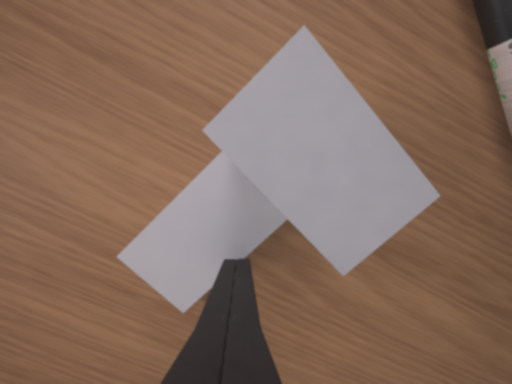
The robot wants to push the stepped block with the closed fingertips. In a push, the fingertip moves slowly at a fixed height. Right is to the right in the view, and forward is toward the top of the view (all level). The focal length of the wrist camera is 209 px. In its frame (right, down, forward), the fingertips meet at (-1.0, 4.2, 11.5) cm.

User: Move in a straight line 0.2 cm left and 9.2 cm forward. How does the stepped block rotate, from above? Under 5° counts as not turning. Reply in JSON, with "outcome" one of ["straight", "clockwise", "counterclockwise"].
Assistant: {"outcome": "clockwise"}

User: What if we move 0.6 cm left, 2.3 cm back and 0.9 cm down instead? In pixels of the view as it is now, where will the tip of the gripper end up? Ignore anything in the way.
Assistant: (229, 294)
